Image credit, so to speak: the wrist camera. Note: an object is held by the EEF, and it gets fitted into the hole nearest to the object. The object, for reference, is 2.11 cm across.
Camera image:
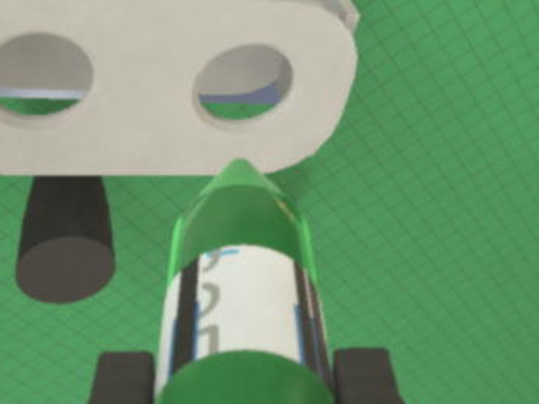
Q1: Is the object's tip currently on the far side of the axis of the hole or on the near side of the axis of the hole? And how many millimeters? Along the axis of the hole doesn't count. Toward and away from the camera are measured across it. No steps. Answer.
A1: near side, 5.0 mm

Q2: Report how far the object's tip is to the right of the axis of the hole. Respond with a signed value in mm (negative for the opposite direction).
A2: -6.2

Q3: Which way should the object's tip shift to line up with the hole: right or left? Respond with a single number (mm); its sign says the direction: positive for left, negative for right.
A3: -6.2

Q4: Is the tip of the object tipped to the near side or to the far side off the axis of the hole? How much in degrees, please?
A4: far side, 14°

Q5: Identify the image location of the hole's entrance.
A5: (247, 89)

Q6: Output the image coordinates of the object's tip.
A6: (240, 170)

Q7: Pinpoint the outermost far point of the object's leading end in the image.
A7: (243, 183)

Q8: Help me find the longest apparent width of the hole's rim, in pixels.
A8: 100 px

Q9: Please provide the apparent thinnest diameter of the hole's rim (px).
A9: 76 px

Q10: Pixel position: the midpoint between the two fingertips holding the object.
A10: (243, 380)

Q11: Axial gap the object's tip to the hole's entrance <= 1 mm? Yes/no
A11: no

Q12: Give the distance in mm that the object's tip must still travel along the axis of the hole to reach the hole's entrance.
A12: 25.9 mm

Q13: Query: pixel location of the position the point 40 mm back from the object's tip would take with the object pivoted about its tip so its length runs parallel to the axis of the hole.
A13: (303, 399)

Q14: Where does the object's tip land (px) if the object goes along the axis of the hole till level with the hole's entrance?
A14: (215, 81)
